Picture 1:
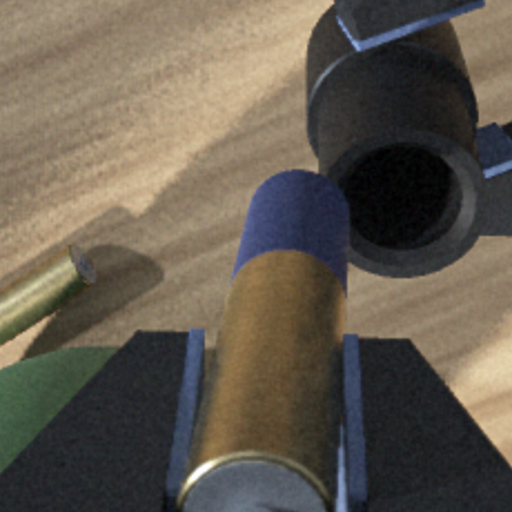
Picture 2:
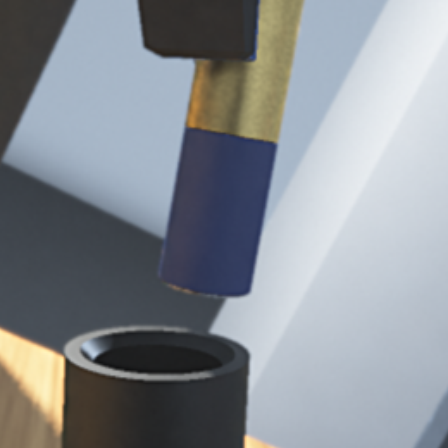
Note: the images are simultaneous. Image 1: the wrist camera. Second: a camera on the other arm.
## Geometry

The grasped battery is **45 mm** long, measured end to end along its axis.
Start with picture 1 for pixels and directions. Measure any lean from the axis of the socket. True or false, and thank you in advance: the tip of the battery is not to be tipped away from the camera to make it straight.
True
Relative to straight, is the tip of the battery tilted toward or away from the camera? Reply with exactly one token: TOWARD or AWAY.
AWAY
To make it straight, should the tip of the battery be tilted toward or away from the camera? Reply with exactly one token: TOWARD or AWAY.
TOWARD
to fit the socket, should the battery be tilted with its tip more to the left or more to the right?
left
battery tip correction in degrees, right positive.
-3
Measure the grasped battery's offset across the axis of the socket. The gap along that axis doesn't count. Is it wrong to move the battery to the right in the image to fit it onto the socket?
No
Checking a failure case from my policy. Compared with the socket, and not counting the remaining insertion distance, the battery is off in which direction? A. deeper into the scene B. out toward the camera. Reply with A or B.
B
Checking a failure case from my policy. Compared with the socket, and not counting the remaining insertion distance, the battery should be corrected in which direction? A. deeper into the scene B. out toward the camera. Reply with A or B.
A
